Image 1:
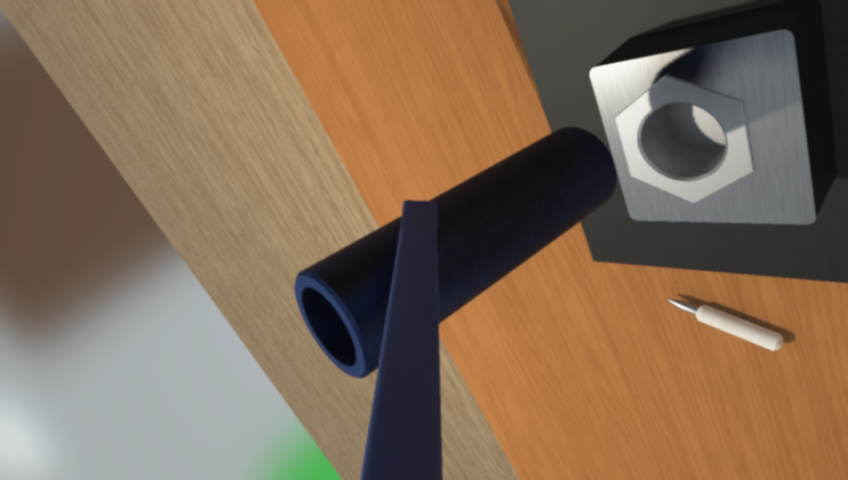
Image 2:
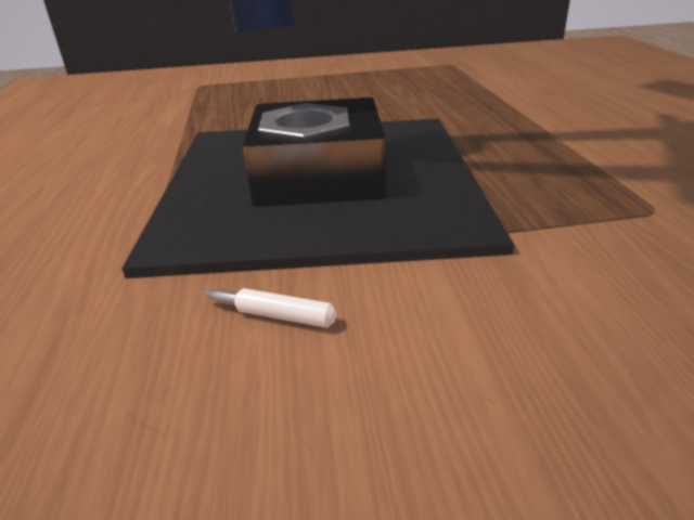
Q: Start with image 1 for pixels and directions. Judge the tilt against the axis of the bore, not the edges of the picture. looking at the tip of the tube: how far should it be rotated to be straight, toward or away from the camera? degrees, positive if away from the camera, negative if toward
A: -1.9°
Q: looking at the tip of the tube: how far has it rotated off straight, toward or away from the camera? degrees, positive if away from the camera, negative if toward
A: +1.9°
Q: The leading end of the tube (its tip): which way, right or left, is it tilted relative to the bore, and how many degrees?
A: Right, 8.8°
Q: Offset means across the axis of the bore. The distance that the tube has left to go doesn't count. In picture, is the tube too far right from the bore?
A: No
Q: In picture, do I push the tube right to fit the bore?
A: Yes
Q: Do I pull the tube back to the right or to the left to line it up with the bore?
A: right
